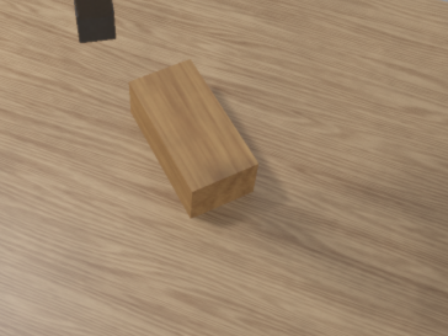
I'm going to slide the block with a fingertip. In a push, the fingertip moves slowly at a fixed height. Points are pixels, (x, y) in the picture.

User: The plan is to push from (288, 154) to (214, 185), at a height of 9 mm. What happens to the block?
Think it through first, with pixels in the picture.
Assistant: In the picture, it goes mostly left.
The center of mass is at (190, 136). Projected to the push's height, it's at (190, 144).
The push's line passes below the center of mass.
Pushing left, below the center of mass, turns it clockwise.
Answer: It slides, and turns clockwise by about 30° (seen from above).
